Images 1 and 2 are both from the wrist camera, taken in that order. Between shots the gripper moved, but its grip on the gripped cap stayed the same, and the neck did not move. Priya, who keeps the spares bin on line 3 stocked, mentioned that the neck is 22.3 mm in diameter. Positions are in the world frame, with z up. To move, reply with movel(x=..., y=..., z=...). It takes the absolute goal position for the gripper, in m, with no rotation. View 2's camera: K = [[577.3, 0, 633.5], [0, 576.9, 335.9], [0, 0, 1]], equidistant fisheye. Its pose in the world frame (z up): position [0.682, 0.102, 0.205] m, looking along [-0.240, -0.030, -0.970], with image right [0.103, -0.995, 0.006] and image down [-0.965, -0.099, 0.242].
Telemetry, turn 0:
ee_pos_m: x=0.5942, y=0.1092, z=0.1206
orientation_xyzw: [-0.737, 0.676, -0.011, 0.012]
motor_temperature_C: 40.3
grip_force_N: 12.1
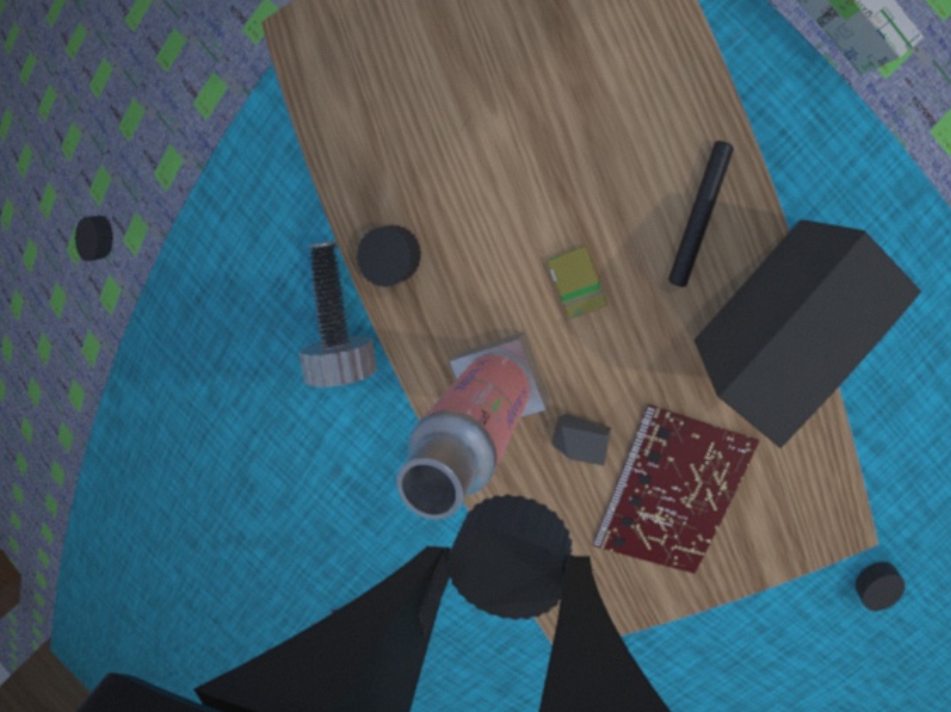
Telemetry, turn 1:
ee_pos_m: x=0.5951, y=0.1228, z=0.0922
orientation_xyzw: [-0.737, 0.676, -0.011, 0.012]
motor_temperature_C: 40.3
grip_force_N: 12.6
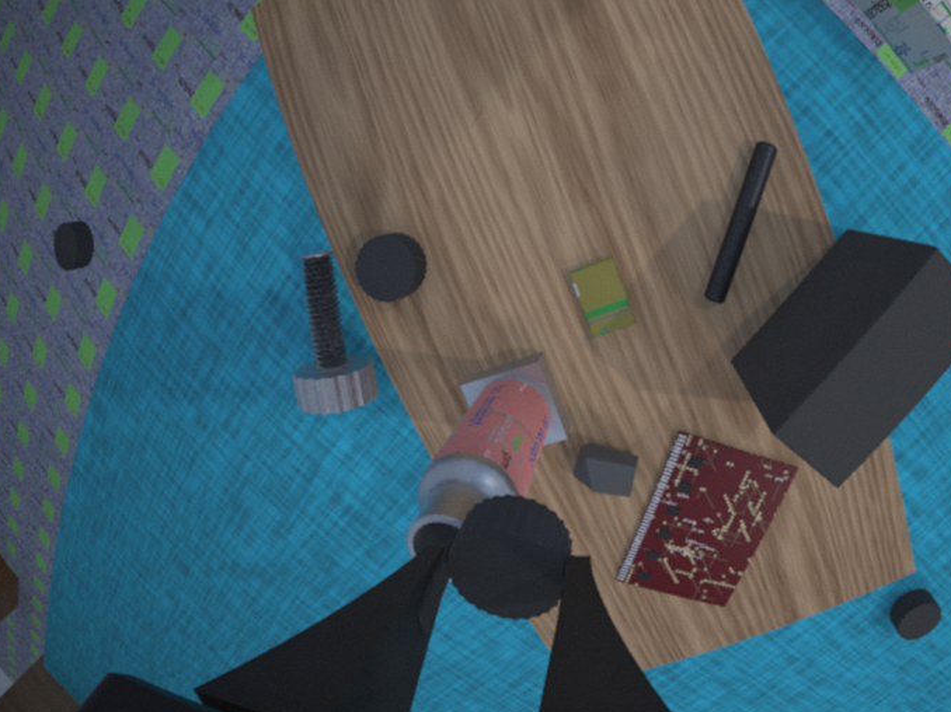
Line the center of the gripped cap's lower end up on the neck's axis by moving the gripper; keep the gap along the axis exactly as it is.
movel(x=0.5878, y=0.1428, z=0.0922)
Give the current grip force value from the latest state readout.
12.6 N
